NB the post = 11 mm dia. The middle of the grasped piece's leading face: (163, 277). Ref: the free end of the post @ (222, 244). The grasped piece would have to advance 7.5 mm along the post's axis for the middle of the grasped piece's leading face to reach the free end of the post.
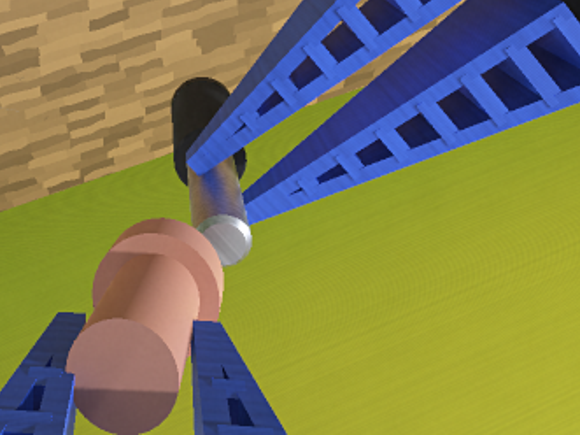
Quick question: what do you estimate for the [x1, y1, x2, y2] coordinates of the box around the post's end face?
[199, 223, 246, 265]
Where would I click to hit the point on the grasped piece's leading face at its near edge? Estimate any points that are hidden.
(161, 217)
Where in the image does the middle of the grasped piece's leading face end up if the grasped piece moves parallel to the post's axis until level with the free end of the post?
(163, 254)
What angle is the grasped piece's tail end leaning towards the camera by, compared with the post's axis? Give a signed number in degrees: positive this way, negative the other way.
16
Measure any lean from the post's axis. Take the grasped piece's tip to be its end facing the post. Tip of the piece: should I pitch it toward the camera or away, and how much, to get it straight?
Toward, 16°
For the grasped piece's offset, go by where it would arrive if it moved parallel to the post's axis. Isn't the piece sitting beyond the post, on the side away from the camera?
Yes
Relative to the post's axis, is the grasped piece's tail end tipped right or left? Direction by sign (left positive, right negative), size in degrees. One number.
7
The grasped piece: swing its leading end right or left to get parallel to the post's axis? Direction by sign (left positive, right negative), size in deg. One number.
7
